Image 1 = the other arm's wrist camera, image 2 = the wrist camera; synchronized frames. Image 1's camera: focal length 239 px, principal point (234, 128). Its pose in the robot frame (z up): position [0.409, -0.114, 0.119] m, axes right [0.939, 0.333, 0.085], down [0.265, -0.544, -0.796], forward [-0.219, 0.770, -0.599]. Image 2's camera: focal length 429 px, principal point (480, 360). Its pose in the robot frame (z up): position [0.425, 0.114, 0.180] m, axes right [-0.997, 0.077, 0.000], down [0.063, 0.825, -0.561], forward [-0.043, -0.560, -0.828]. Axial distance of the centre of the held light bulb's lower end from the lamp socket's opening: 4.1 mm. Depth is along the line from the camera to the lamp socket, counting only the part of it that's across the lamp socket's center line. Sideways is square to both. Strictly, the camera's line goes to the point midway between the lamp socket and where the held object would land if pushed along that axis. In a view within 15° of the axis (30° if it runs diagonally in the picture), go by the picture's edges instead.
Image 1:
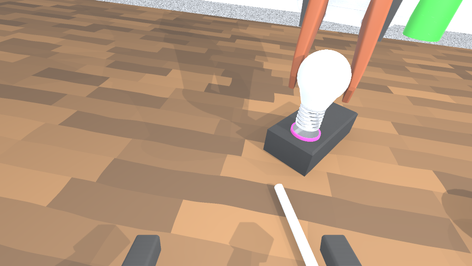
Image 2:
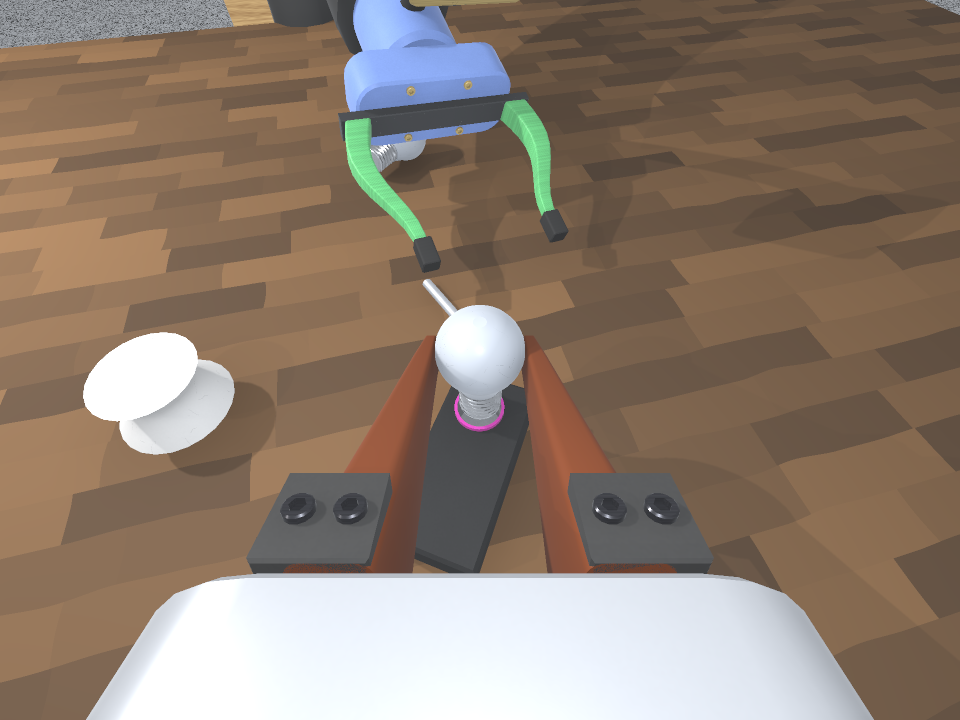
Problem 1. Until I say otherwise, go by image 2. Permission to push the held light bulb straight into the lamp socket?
Yes. It's lined up and straight, so slide it straight in.
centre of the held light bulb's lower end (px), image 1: (307, 124)
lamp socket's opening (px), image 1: (305, 129)
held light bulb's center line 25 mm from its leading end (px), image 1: (317, 92)
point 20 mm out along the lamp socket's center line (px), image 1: (314, 105)
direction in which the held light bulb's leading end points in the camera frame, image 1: [-0.09, 0.80, 0.60]
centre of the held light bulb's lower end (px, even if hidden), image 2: (480, 402)
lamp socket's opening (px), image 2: (479, 406)
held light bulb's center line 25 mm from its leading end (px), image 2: (480, 368)
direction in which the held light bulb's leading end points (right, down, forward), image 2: [0.00, 0.56, 0.83]
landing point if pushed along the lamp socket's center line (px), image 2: (480, 406)
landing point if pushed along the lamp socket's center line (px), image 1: (305, 129)
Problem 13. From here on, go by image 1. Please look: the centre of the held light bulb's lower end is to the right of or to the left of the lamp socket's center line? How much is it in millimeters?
0.3 mm left
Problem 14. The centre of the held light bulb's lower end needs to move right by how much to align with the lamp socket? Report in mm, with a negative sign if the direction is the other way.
0.3
